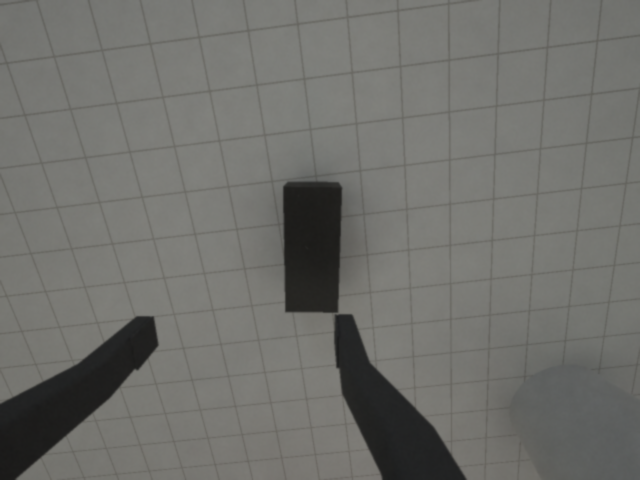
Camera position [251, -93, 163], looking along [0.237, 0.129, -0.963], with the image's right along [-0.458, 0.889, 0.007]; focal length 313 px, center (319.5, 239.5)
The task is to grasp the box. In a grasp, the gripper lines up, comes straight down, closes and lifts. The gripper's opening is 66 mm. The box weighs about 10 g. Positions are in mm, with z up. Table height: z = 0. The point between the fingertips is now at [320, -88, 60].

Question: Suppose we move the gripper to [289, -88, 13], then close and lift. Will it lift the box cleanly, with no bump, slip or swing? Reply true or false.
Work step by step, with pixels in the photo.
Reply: Open fingertips: [226, 228] and [359, 227]
Their height above the table: 13 mm
Way in: clear.
The fingers overlap it by 14 mm from their tips.
Width at the pads: 26 mm
Once gripped, the pads press on it head-on.
Weight: about 10 g
Center of mass: [312, 245], 9 mm horizontally from the middle of where it's gripped
The pads can hold that.
Answer: true

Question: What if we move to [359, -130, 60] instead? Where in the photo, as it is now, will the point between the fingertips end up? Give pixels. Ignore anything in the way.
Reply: [106, 365]

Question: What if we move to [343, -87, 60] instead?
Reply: [225, 376]

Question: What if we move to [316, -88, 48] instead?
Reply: [256, 305]

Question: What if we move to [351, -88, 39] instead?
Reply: [228, 358]
